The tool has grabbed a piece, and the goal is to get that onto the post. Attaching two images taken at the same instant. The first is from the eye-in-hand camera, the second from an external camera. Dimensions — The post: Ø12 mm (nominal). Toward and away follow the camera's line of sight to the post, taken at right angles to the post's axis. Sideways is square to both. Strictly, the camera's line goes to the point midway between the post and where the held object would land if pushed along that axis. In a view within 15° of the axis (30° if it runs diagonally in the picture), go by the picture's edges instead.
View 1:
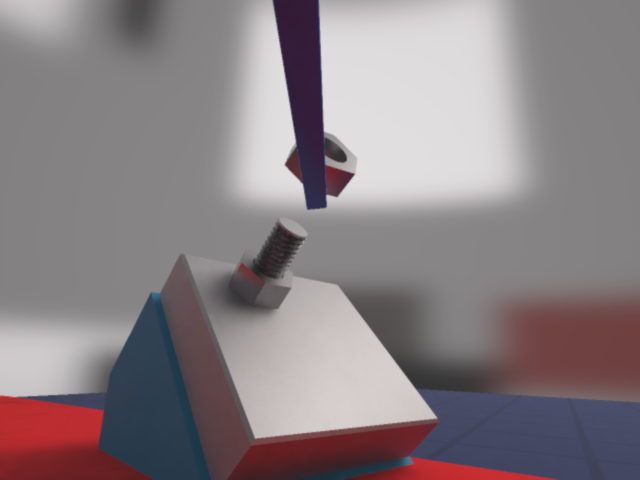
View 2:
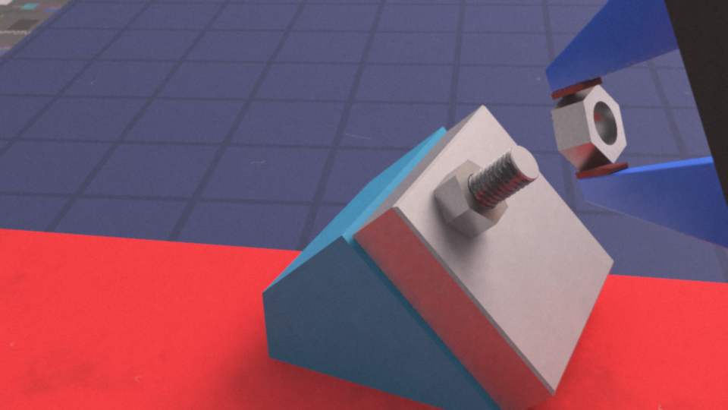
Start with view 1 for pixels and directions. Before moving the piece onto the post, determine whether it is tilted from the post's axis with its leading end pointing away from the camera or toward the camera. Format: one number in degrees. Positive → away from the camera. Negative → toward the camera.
15

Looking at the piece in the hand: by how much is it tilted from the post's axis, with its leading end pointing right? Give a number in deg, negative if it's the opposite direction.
-4

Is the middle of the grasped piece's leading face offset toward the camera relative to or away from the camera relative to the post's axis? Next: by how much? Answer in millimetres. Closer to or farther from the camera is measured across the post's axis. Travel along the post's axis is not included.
Toward, 2 mm

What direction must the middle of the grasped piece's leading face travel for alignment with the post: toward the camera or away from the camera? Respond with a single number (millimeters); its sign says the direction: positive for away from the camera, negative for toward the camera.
2
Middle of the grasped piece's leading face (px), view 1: (313, 173)
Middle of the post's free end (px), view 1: (293, 226)
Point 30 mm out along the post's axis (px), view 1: (340, 149)
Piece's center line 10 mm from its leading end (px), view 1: (330, 149)
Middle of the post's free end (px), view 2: (525, 162)
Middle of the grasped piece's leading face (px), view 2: (572, 132)
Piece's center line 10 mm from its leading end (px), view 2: (604, 123)
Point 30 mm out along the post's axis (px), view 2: (606, 107)
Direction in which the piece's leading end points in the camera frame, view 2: [-0.72, 0.21, 0.67]
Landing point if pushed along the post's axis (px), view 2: (520, 167)
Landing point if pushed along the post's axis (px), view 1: (283, 223)
